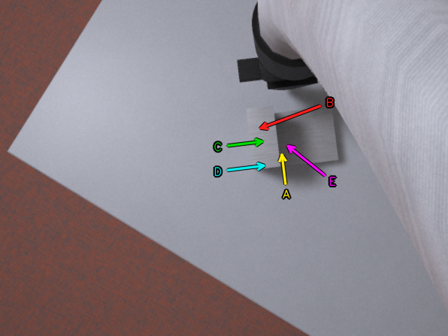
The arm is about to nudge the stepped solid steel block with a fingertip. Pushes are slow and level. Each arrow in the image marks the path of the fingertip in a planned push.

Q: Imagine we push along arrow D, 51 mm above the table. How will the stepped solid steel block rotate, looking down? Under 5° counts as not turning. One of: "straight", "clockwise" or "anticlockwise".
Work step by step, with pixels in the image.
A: The push goes from [227, 170] to [264, 165].
In the image, it goes mostly right.
The center of mass is at [279, 139].
The push's line passes below the center of mass.
Pushing right, below the center of mass, turns it counterclockwise.
Answer: anticlockwise
